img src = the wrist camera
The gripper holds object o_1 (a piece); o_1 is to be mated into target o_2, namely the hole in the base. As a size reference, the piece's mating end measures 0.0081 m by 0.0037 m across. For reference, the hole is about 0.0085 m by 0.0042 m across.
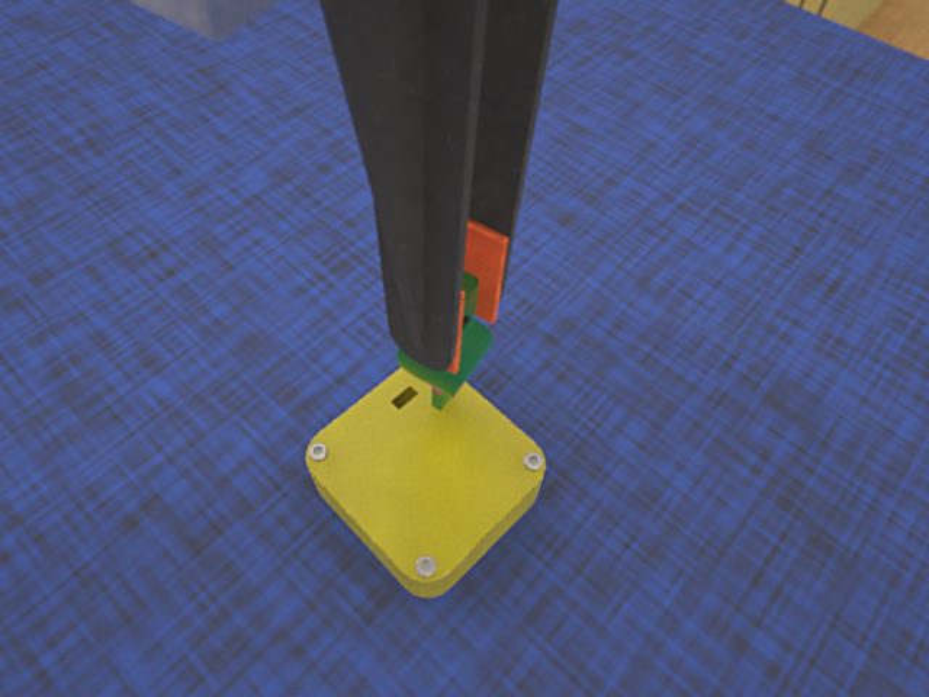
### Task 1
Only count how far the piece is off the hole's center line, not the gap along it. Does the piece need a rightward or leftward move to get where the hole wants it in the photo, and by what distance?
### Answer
Leftward, 12.0 mm

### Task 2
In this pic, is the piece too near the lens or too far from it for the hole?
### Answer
Too near

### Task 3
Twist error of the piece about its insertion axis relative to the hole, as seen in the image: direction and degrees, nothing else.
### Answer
counterclockwise 13°

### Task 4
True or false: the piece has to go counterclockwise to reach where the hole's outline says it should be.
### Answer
False.
